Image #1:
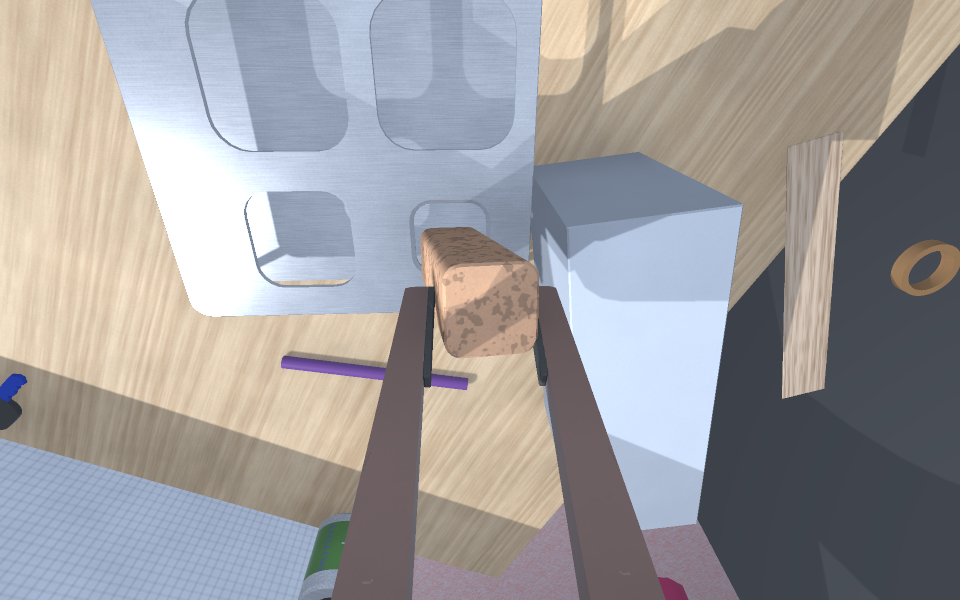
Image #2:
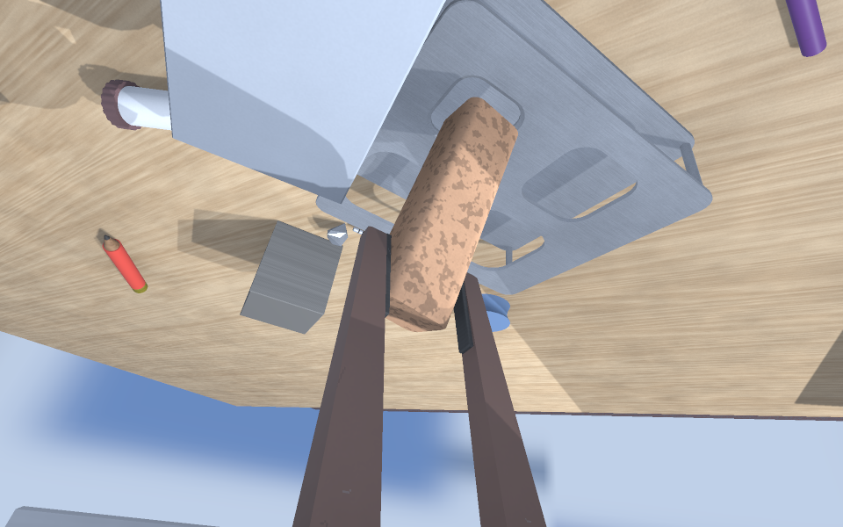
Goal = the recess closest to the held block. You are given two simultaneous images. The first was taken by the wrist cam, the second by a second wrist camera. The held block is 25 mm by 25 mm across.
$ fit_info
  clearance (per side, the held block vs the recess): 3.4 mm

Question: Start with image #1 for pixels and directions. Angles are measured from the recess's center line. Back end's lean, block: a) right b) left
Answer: a
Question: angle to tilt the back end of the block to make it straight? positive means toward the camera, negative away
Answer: -13°
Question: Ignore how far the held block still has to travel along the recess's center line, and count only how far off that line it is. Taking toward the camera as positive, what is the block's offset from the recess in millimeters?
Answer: -4.5 mm
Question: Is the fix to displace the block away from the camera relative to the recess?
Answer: No
